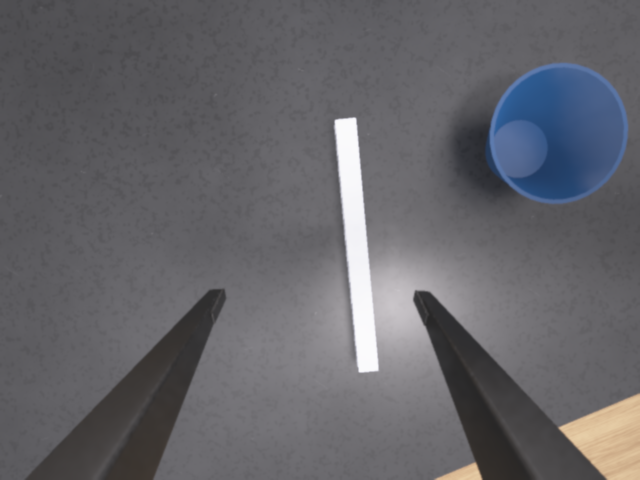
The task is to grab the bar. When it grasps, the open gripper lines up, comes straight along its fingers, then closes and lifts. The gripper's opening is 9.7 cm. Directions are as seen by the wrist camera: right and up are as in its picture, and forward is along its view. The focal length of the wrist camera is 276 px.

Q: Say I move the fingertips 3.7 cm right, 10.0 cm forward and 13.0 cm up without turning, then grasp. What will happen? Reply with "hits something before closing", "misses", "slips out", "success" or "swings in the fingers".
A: misses

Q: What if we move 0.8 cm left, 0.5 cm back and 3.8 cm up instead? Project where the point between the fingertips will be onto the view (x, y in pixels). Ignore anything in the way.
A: (303, 219)

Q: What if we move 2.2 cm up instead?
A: (319, 251)
